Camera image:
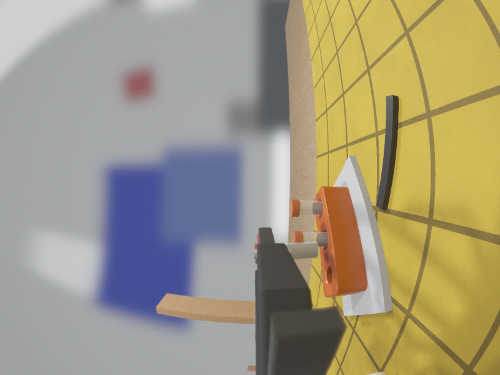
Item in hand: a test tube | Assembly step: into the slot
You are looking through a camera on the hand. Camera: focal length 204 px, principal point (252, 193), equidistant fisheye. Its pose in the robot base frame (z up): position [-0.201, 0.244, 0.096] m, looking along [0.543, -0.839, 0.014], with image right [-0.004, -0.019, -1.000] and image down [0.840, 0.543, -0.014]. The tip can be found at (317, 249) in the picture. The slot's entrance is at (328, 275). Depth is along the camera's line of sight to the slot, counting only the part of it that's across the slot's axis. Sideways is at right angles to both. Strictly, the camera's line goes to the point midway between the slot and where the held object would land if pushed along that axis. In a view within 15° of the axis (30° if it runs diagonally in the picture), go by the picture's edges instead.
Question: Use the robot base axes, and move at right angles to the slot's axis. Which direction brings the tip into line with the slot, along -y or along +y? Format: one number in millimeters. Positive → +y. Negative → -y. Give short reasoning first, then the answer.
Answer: Move toward the bottom of the picture ≈ 21.9 mm, along [0.60, 0.80, 0.00]
Move to the far side ≈ 5.5 mm, along [0.80, -0.60, 0.00]
y: 21.9 × 0.8 + 5.5 × -0.6 = 14.2 mm
So: 14.2

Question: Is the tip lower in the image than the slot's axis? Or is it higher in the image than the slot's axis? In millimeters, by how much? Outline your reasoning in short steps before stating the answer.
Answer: Tip at (317, 249), slot at (328, 275)
Gap along the axis ≈ 11.3 mm
Pushed straight in, it lands at (329, 249)
Its miss has a component of 26.0 px toward the top of the picture
Scale that way ≈ 1.19 px/mm
Offset = 26.0 / 1.19 = 21.8 mm
So: 21.8 mm higher

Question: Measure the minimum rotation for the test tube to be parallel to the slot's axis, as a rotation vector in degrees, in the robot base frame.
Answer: [2, -2, 0]

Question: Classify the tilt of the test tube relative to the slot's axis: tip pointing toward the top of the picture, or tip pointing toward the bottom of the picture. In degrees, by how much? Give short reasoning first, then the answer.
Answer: Tip at (317, 249)
20 mm back along its center line: (293, 251)
If it were straight, that would be at (293, 250)
The difference has a component of 1.1 px toward the bottom of the picture
At about 1.24 px/mm, that's 1.1 / 1.24 = 0.9 mm
Its back end leans asin(0.9 / 20) = 3° that way, so its tip points toward the top of the picture
So: 3° up

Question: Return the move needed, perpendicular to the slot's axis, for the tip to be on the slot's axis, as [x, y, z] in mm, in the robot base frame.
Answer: [17.6, 14.2, 0.0]

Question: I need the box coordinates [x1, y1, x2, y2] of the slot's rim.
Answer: [325, 266, 331, 284]

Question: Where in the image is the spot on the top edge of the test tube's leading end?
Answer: (316, 242)

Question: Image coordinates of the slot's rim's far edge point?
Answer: (325, 275)

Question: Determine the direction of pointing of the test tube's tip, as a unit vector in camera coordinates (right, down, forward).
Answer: [1.00, -0.03, 0.00]

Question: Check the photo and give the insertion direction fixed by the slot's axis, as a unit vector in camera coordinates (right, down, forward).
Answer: [1.00, 0.01, -0.01]
